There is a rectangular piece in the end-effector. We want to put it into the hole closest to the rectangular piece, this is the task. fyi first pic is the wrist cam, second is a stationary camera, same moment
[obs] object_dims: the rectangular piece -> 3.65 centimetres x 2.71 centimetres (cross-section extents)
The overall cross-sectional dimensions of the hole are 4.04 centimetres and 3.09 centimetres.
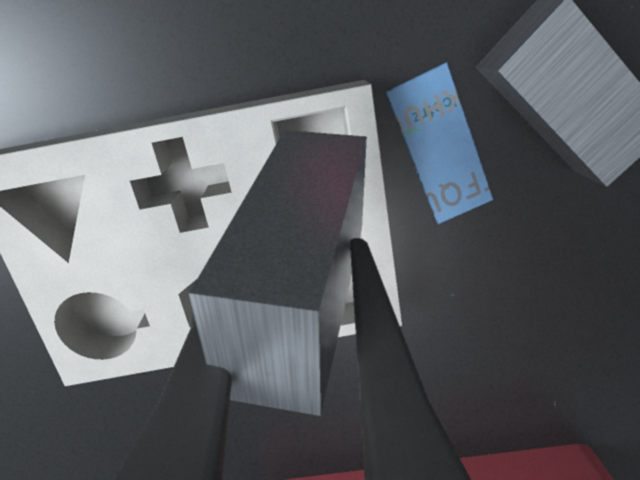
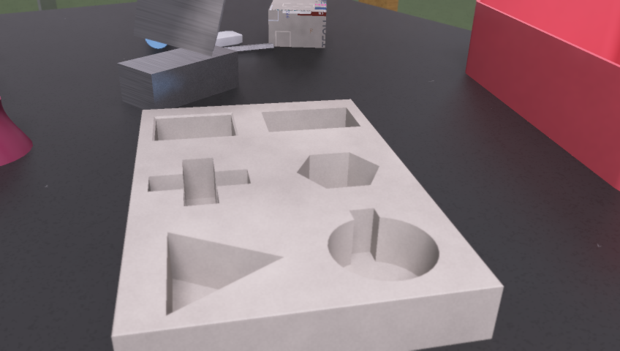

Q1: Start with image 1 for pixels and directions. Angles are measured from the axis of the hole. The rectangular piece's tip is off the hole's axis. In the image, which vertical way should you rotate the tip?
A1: Down

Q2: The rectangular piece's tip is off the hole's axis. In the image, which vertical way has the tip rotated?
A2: Up

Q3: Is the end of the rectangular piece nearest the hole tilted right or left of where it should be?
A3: right

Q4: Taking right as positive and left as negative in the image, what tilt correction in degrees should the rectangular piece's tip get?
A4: -14°

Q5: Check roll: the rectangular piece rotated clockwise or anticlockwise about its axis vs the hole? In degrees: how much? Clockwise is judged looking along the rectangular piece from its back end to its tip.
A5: clockwise, 10°

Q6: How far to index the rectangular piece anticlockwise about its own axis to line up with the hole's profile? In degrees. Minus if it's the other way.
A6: 10

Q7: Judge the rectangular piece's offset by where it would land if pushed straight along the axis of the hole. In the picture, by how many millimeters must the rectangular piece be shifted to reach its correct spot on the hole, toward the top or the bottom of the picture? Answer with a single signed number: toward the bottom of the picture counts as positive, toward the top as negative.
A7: +4.5 mm

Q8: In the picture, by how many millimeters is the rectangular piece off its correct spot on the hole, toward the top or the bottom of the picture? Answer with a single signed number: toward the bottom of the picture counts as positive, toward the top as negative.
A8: -4.5 mm
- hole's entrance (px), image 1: (317, 161)
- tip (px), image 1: (325, 181)
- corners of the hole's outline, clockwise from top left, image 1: (273, 122), (344, 108), (358, 197), (291, 210)
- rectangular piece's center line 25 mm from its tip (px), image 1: (309, 224)
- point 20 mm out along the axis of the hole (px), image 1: (319, 173)
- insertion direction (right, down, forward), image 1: [-0.05, -0.39, 0.92]
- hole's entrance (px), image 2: (194, 125)
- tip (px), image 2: (178, 32)
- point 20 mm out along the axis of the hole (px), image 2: (191, 89)
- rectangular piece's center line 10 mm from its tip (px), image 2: (181, 13)
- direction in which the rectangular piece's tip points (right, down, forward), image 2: [-0.30, 0.71, 0.64]
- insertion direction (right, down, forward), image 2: [-0.02, 0.89, 0.46]
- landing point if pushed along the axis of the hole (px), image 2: (186, 125)
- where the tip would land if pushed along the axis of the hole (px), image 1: (318, 151)
